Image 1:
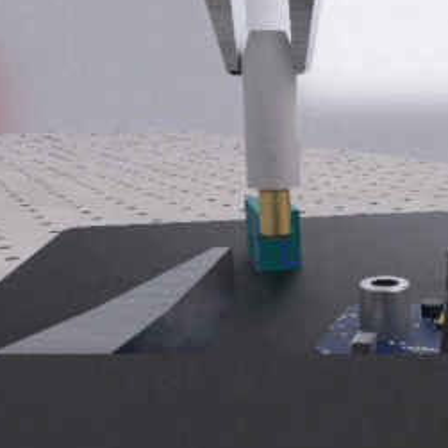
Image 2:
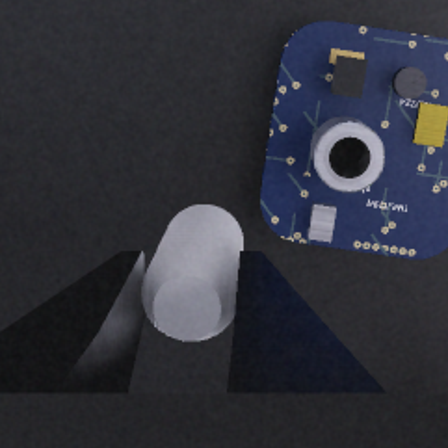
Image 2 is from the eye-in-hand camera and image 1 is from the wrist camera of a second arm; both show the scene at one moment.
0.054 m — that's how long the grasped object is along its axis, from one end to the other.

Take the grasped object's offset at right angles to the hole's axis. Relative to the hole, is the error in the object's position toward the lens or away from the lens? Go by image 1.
Toward the lens
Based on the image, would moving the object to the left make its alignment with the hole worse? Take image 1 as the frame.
Yes
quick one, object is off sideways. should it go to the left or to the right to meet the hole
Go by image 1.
to the right
